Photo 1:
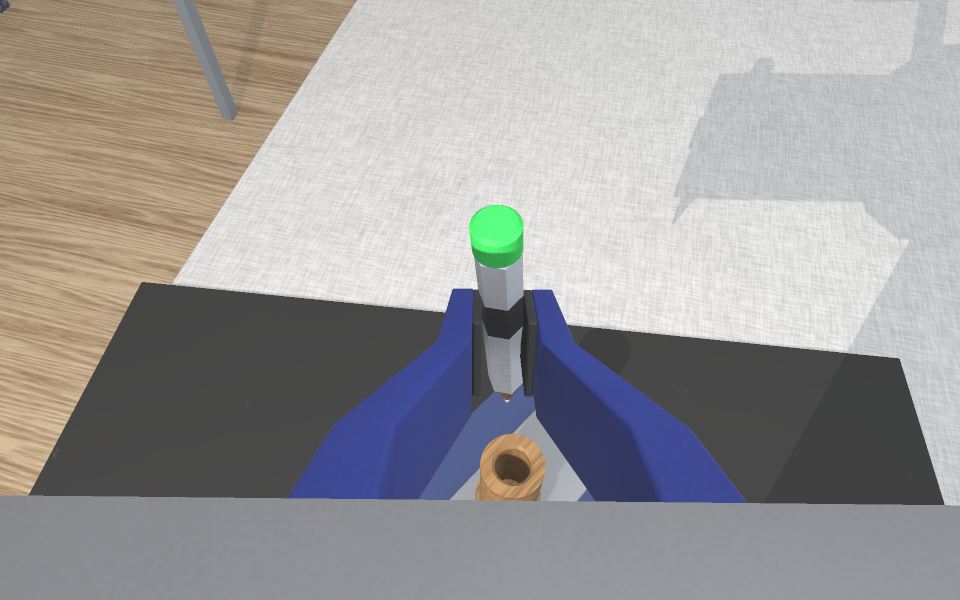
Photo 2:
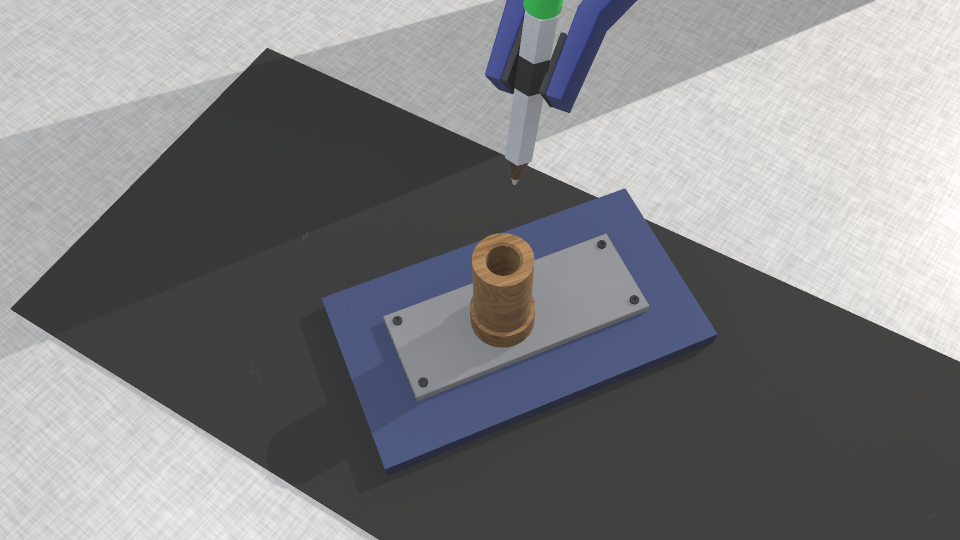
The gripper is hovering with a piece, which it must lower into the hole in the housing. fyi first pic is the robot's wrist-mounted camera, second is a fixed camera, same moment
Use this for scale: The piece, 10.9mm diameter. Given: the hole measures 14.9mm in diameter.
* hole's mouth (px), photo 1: (512, 465)
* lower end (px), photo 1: (507, 400)
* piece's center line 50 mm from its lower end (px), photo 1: (502, 325)
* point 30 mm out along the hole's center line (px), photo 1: (517, 437)
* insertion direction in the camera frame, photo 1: [-0.02, 0.55, 0.83]
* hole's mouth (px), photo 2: (503, 259)
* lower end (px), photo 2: (514, 183)
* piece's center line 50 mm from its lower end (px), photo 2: (529, 87)
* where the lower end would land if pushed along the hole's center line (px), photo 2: (511, 266)
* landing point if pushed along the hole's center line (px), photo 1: (501, 461)
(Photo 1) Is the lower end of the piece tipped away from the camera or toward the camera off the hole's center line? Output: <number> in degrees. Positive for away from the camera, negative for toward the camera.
3
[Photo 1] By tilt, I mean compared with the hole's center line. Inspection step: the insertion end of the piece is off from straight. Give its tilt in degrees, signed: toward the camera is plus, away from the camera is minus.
-3°
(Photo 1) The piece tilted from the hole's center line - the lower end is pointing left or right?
right
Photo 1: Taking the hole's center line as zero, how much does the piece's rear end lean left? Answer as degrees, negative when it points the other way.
4
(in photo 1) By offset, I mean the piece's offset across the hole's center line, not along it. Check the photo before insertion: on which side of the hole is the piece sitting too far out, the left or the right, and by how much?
The left, 4.9 mm
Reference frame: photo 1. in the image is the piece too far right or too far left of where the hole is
too far left
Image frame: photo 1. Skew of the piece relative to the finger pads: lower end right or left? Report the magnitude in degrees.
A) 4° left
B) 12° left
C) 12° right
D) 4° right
D
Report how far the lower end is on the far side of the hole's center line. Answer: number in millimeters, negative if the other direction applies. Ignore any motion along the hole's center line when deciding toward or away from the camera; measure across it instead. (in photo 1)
0.9
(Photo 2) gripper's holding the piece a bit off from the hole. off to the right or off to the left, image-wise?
to the right
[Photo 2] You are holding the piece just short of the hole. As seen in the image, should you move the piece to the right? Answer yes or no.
No
